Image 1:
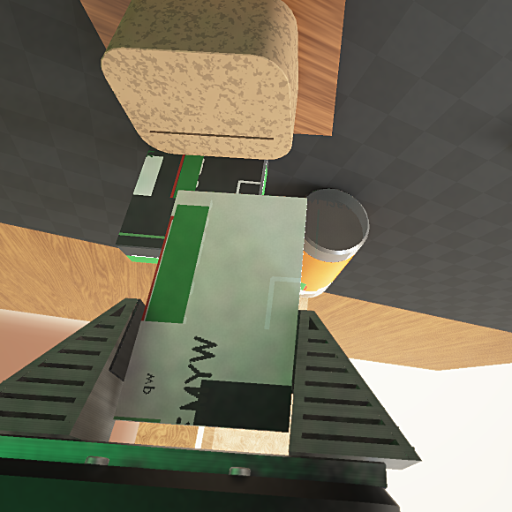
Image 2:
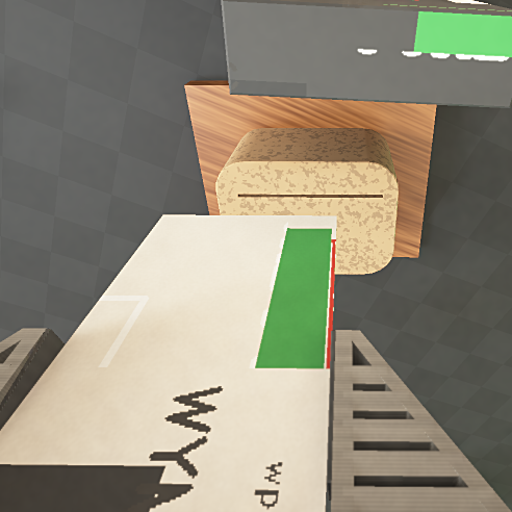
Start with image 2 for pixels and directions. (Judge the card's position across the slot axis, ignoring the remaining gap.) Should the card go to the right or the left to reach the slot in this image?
The right
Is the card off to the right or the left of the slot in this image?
The left
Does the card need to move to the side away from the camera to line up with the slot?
Yes
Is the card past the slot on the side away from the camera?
No
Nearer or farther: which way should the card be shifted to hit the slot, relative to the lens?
Farther
